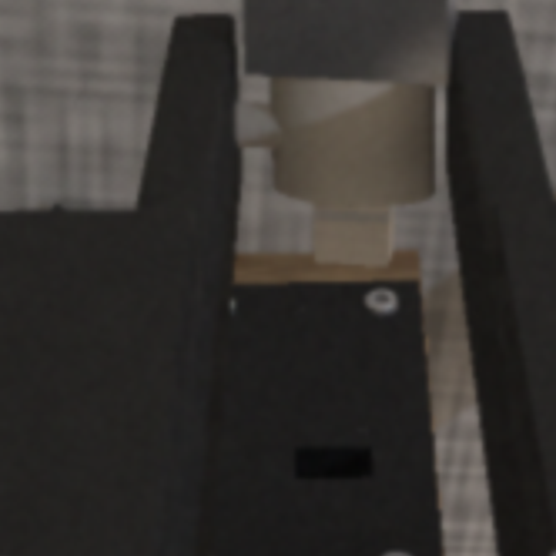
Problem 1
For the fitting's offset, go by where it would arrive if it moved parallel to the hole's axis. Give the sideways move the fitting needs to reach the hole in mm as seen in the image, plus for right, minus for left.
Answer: -3 mm
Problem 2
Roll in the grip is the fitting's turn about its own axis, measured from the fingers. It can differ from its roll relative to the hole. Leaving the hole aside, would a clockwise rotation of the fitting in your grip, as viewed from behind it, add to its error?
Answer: Yes
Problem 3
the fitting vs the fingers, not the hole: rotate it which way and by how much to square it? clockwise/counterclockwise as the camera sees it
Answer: counterclockwise, 10°
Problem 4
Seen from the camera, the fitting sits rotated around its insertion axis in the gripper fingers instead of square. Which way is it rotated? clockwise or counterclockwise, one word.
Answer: clockwise
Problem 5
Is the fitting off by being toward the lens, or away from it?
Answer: Away from the lens, 4 mm.
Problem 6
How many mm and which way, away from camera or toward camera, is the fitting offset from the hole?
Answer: 4 mm away from the camera.
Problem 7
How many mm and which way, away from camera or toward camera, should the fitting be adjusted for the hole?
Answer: 4 mm toward the camera.
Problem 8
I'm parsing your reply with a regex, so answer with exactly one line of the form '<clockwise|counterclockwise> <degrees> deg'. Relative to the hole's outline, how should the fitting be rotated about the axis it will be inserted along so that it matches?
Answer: counterclockwise 10 deg
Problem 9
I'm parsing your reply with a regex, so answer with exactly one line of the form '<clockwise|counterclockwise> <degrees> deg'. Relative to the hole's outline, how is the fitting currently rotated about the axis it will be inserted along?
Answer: clockwise 10 deg
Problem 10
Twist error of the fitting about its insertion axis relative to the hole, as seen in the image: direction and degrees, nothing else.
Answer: clockwise 10°
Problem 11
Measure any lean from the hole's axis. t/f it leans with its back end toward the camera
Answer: false
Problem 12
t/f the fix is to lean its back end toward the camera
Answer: true
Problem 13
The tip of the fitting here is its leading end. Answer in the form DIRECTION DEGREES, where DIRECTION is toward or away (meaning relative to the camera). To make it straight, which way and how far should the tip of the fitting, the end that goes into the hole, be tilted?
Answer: away 9
